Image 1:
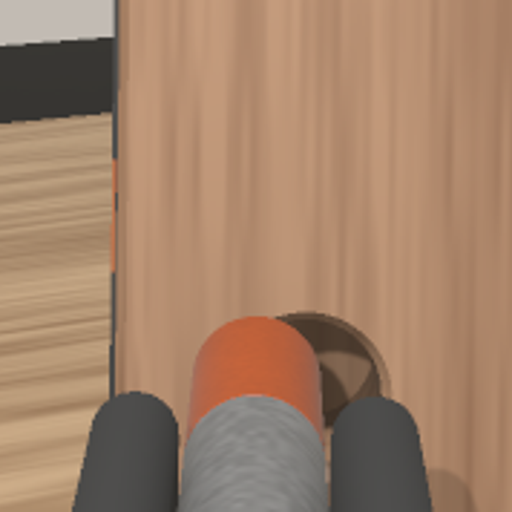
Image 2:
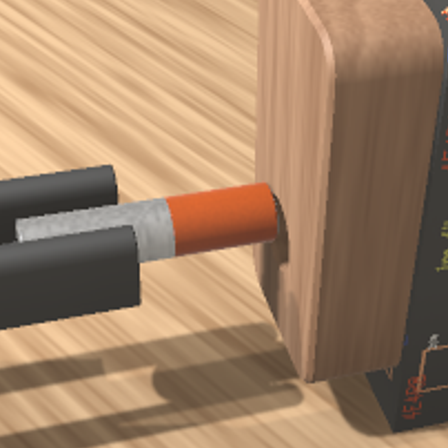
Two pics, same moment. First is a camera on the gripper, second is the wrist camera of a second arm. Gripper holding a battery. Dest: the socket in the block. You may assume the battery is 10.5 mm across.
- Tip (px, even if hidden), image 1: [256, 378]
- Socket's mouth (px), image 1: [305, 398]
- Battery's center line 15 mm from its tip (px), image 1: [254, 448]
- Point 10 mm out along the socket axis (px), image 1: [308, 444]
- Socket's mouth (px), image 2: [277, 232]
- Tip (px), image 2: [270, 211]
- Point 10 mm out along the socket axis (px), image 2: [222, 241]
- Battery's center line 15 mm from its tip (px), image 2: [188, 224]
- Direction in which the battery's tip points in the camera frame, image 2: [0.95, -0.18, 0.25]
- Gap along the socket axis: 0.2 mm
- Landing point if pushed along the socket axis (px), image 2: [271, 211]
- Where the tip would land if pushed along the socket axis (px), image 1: [256, 378]
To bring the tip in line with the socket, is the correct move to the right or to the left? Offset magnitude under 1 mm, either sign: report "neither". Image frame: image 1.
Right
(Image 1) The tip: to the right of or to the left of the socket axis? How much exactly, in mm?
4.0 mm left
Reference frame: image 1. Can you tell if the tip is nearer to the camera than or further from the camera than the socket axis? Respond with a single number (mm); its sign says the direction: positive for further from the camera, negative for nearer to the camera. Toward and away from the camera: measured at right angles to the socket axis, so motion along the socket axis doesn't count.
-1.7
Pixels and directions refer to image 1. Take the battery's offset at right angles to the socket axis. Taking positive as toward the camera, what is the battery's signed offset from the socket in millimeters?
+1.7 mm
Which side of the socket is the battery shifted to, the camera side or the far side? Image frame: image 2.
The far side, 2.1 mm.
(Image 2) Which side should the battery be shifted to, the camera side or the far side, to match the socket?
The camera side, 2.1 mm.
